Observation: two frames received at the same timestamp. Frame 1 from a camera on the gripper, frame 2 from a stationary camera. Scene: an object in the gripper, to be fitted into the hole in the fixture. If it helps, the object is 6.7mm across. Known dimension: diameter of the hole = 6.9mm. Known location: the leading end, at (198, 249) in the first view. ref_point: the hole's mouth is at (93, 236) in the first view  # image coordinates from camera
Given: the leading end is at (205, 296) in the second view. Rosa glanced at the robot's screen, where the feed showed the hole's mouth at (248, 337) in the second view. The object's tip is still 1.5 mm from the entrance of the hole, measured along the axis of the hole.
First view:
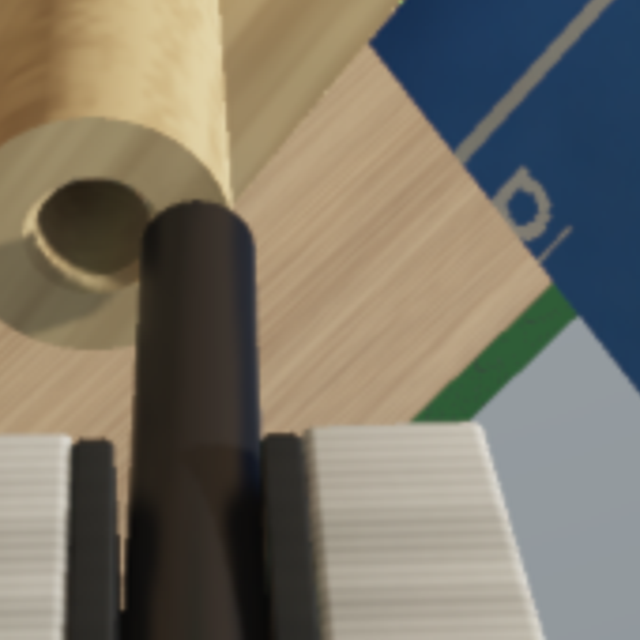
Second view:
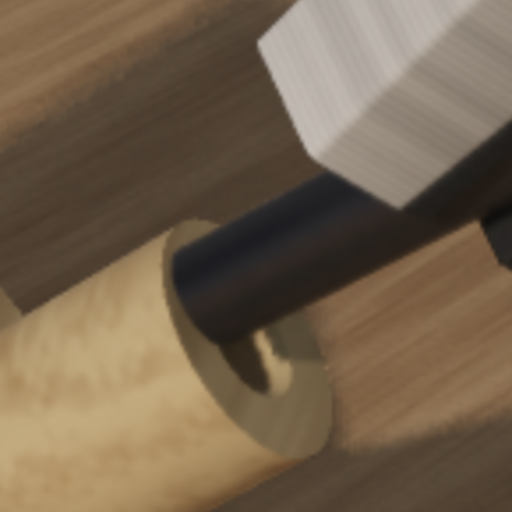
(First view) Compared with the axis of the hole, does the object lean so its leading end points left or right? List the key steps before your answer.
Leading end at (198, 249)
20 mm back along its center line: (194, 569)
If it were straight, that would be at (211, 575)
The difference has a component of 16.5 px left
At about 21.25 px/mm, that's 16.5 / 21.25 = 0.8 mm
Its rear end leans asin(0.8 / 20) = 2° that way, so its leading end points right
Final answer: Right
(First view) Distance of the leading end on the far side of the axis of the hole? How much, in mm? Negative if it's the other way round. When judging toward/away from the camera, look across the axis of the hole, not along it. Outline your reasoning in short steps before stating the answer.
The first view: leading end at (198, 249), hole at (93, 236)
The second view: leading end at (205, 296), hole at (248, 337)
Let g be the gap along the axis, d the offset away from the first view's camera, and s the offset to the right in the first view
s ≈ 6.1 mm
In the first view it looks 0.5 mm out along the axis: 0.67 g + 0.74 d - 0.03 s = 0.5
In the second view it looks -3.4 mm across the axis (down is positive): -0.8 d - 0.61 s = -3.4
Solving: g = 1.5 mm, d = -0.4 mm
Final answer: -0.4
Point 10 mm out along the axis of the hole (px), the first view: (88, 379)
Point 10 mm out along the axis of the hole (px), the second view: (379, 264)
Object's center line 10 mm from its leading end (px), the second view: (342, 225)
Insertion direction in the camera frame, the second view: [-0.67, 0.44, 0.60]
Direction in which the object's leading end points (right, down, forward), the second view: [-0.70, 0.41, 0.59]
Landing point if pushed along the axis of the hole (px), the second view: (186, 307)
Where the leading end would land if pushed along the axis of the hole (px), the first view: (197, 230)
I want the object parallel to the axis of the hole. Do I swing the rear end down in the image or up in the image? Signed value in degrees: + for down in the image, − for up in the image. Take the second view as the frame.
-2
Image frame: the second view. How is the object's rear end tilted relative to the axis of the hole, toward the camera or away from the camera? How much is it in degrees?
Away, 1°
